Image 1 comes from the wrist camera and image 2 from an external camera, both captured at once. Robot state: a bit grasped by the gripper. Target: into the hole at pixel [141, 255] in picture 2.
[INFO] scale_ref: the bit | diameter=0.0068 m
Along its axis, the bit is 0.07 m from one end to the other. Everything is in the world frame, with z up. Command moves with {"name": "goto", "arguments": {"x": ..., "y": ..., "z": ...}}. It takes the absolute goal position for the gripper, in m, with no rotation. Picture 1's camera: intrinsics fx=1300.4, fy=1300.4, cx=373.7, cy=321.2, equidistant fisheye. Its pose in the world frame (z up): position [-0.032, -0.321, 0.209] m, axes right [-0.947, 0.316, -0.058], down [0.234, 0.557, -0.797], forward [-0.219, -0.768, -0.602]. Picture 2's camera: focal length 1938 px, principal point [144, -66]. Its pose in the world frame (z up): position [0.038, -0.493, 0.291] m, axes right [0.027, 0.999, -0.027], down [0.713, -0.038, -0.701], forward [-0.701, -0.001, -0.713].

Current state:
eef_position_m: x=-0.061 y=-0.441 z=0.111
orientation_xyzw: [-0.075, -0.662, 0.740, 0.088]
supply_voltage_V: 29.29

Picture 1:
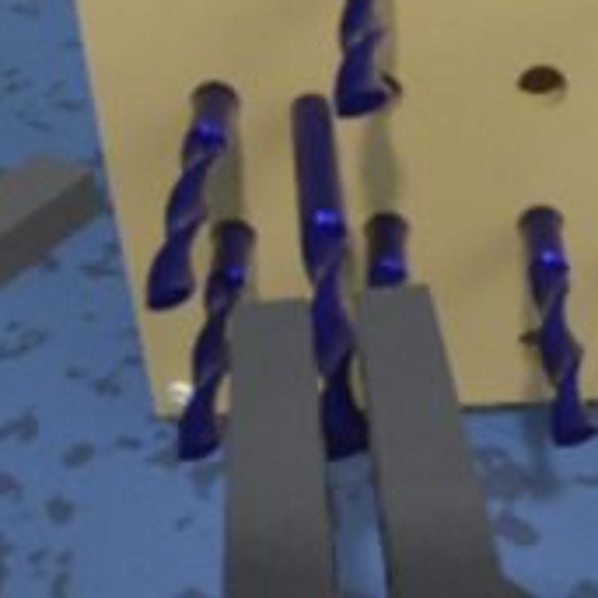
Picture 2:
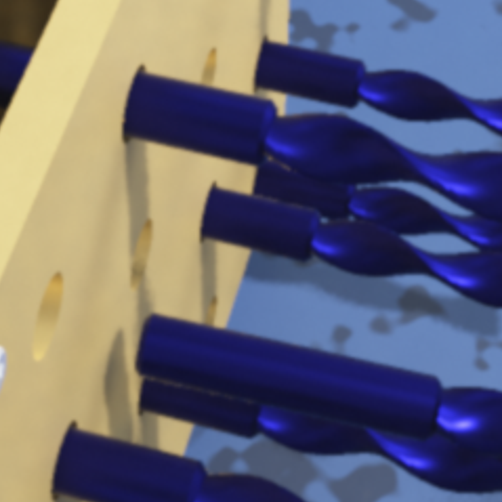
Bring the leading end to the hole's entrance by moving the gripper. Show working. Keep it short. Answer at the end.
Now at x=-0.061 y=-0.441 z=0.111
Move by x=-0.011 y=0.000 z=0.000
x: -0.061 - 0.011 = -0.072
y: -0.441 + 0.000 = -0.441
z: 0.111 + 0.000 = 0.111
Answer: {"name": "goto", "arguments": {"x": -0.072, "y": -0.441, "z": 0.111}}
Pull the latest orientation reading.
[-0.075, -0.662, 0.740, 0.088]
